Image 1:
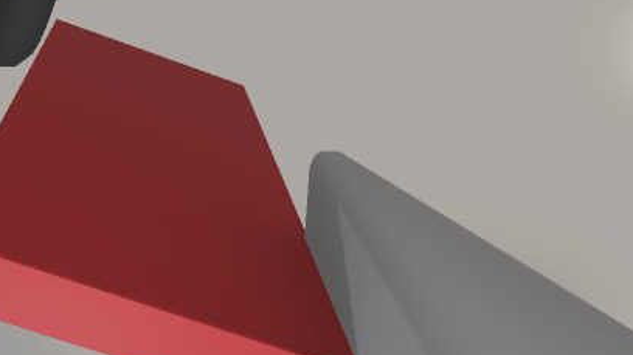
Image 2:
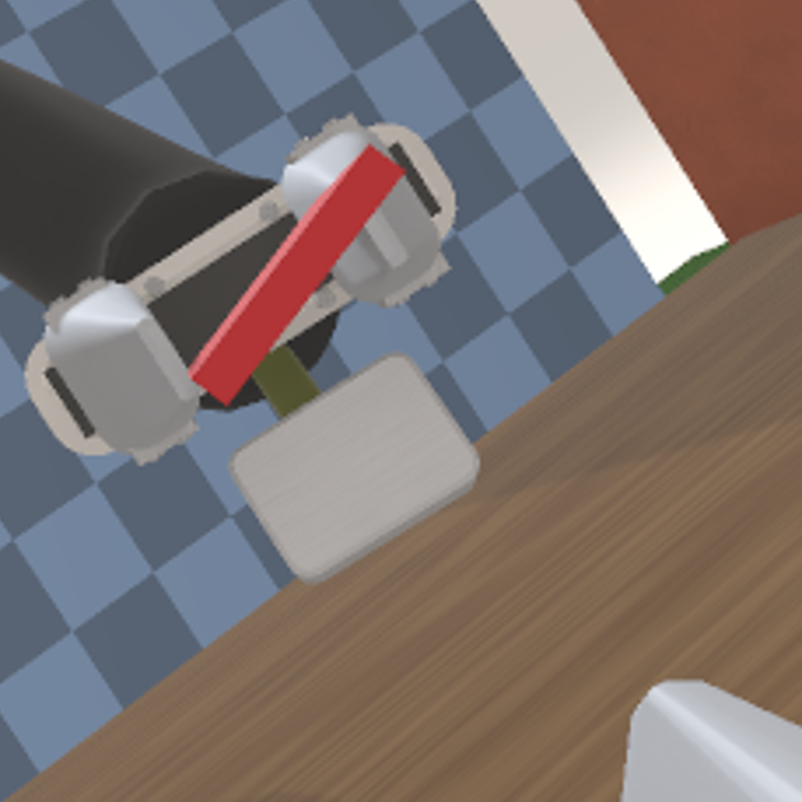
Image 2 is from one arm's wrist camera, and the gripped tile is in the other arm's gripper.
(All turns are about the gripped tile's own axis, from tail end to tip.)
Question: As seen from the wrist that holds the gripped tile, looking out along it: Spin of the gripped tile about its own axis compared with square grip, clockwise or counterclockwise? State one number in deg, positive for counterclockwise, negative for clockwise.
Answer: -20
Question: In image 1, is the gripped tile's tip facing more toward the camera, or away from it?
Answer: Away
